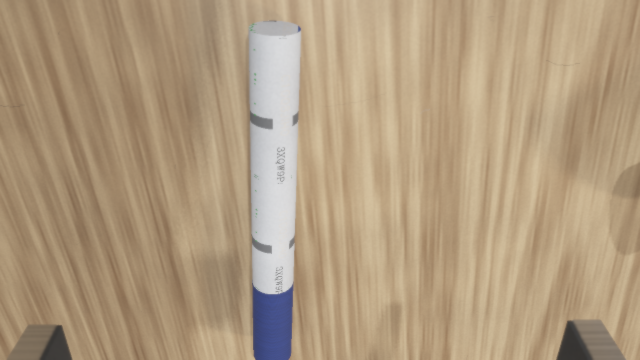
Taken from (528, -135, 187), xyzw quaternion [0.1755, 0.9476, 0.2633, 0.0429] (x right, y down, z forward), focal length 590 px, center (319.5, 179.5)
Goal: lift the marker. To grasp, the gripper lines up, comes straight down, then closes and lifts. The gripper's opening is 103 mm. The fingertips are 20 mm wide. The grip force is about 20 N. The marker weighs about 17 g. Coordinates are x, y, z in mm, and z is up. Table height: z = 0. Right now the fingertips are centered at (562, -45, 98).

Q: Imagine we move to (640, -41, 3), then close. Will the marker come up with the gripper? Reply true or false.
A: false
